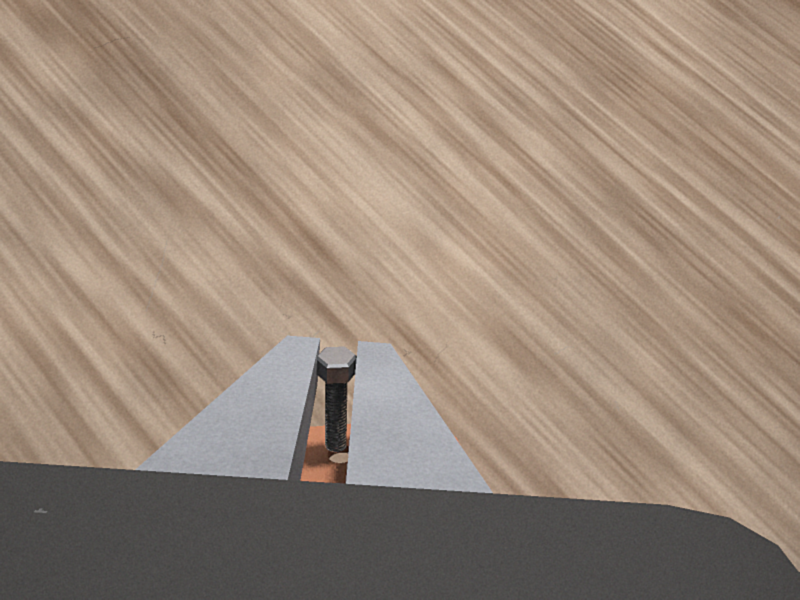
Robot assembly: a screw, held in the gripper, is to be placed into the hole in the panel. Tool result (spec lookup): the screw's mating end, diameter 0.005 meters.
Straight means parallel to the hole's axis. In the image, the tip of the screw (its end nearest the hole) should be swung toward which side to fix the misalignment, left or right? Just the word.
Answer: right

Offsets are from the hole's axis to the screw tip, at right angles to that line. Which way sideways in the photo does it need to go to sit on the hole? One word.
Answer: right

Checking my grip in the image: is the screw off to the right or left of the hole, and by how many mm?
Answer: Left, 1 mm
